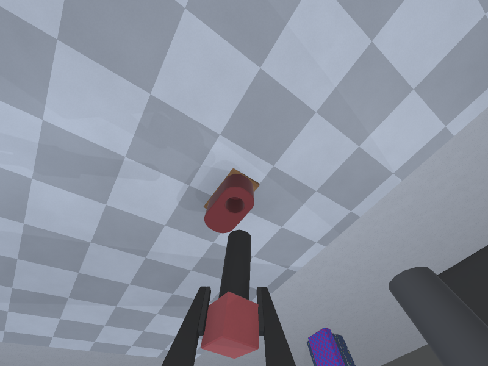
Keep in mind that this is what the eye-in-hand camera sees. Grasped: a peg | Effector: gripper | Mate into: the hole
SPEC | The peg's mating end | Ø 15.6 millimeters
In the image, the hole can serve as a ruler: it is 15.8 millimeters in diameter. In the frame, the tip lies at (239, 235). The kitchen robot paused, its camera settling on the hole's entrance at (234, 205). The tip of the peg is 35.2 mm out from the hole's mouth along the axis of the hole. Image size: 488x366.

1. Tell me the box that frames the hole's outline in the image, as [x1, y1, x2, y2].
[225, 197, 244, 213]
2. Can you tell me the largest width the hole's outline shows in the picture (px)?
19
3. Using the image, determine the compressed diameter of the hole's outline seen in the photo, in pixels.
16
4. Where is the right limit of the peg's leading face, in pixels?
(248, 236)
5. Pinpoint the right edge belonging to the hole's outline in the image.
(244, 206)
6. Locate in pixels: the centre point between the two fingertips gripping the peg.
(233, 289)
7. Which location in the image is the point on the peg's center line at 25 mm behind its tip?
(236, 269)
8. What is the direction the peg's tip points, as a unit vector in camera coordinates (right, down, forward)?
[0.06, -0.56, 0.83]
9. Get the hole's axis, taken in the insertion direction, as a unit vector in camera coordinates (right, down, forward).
[0.01, -0.46, 0.89]
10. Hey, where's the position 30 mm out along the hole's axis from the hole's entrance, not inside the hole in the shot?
(232, 229)
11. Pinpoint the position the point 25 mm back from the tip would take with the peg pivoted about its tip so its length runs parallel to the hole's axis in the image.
(238, 266)
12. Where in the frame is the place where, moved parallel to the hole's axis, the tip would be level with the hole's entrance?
(241, 206)
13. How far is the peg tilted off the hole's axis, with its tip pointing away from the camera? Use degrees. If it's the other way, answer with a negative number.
-7.0
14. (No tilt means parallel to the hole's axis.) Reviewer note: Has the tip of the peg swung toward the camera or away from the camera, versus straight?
The tip has swung 7.0° toward the camera.
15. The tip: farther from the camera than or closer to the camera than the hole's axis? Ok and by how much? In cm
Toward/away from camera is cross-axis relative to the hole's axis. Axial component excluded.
0.05 cm farther
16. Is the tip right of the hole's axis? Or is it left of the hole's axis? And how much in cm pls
0.52 cm right
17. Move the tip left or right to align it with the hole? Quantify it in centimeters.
0.52 cm left
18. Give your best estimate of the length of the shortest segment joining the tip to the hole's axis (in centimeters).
0.52
